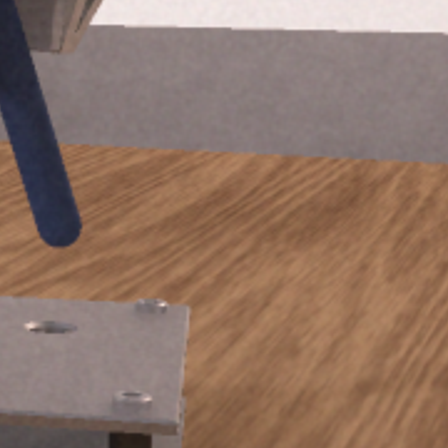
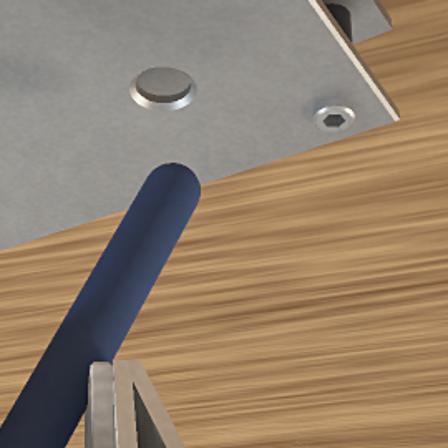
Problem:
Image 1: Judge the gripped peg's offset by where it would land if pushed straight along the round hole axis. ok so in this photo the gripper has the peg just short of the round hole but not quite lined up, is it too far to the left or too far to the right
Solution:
too far to the right
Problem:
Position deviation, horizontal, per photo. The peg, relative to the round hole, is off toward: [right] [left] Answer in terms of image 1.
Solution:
Right
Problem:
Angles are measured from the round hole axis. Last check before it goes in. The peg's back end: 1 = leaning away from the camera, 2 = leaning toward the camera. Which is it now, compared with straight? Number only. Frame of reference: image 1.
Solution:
2
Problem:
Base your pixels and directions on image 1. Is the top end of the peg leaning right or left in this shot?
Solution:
Left.
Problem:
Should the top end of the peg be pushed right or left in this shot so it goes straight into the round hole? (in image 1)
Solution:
Right.
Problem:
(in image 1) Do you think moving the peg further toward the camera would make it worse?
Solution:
No
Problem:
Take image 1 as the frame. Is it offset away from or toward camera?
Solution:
Away
